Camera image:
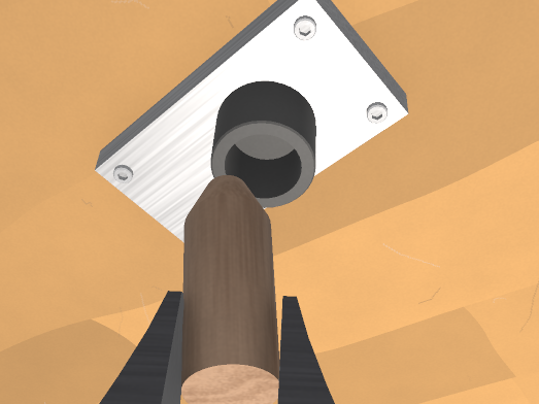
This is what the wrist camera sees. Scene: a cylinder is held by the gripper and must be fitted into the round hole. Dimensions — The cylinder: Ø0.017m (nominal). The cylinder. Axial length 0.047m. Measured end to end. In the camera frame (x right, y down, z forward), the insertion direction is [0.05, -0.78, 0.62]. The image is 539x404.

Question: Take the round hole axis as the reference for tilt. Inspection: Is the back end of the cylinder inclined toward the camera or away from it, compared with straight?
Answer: The back end is inclined 6° away from the camera.
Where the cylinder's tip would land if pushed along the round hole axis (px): (235, 117)
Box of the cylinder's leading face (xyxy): [206, 175, 247, 204]
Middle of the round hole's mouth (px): (263, 167)
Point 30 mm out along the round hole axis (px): (256, 255)
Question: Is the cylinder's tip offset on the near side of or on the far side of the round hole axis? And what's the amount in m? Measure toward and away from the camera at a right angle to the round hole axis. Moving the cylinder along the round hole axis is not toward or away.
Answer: Near side, 0.013 m
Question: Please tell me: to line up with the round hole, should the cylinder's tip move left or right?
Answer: Right
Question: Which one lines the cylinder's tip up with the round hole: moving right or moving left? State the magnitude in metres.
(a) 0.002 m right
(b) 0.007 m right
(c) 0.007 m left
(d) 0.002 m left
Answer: b
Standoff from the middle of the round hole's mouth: 0.026 m
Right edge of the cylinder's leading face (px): (247, 190)
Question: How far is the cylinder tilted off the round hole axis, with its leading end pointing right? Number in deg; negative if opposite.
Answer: -6
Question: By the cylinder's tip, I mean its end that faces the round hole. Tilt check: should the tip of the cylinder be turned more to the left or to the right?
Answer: right
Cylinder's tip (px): (226, 190)
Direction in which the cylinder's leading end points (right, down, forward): [-0.04, -0.85, 0.53]
